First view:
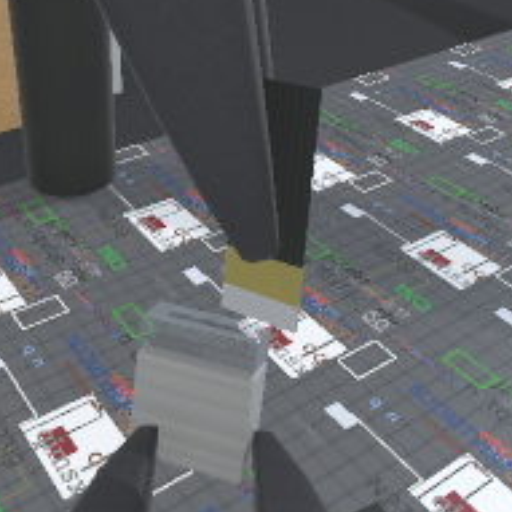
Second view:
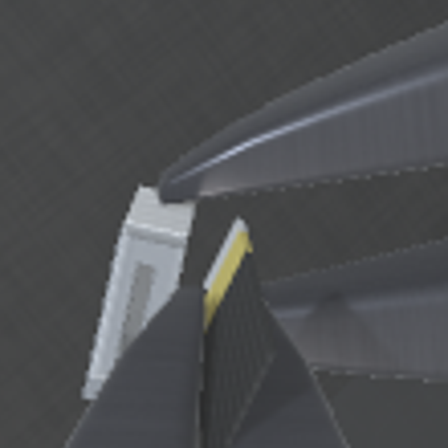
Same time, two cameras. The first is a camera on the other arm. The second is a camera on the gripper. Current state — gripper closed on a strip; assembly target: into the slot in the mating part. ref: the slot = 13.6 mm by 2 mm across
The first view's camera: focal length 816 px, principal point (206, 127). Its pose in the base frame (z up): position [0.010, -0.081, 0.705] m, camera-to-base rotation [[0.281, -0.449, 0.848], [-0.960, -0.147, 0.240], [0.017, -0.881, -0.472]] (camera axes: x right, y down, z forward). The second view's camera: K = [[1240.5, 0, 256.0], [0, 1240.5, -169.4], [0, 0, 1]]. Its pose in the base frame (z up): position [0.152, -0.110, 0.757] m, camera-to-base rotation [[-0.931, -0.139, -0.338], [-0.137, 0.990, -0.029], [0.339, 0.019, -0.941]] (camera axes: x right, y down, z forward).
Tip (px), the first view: (258, 318)
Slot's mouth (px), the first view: (207, 321)
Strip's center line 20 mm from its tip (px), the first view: (270, 189)
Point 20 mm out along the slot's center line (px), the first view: (221, 201)
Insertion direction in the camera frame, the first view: [-0.12, 0.98, 0.14]
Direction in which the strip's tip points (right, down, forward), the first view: [-0.07, 0.97, 0.24]
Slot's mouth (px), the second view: (133, 323)
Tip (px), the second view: (215, 269)
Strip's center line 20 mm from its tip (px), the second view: (228, 341)
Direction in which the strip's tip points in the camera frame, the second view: [-0.09, 0.00, 1.00]
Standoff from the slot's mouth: 6 mm
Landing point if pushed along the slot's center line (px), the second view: (218, 254)
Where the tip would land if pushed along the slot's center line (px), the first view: (253, 354)
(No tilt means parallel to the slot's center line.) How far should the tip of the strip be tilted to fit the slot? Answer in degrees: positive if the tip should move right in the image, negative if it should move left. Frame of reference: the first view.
-2°
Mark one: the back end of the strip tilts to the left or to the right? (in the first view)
left
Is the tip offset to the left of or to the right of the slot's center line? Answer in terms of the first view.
Right
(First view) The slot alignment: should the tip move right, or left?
Left
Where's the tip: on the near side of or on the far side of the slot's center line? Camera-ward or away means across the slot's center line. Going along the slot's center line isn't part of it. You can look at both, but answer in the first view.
Near side
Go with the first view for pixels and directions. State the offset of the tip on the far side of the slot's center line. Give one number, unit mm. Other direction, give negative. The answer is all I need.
-10
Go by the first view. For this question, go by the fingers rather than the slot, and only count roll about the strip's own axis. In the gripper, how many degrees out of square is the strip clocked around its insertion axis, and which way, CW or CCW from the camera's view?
24° CW
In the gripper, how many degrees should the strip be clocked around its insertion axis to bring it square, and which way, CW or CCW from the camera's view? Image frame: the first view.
24° CCW
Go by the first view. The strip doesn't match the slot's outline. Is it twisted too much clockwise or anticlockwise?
clockwise
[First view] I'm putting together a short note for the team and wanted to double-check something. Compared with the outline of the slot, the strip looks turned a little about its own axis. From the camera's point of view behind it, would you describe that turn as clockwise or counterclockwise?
Clockwise
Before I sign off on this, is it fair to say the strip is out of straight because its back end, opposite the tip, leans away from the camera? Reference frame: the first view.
No
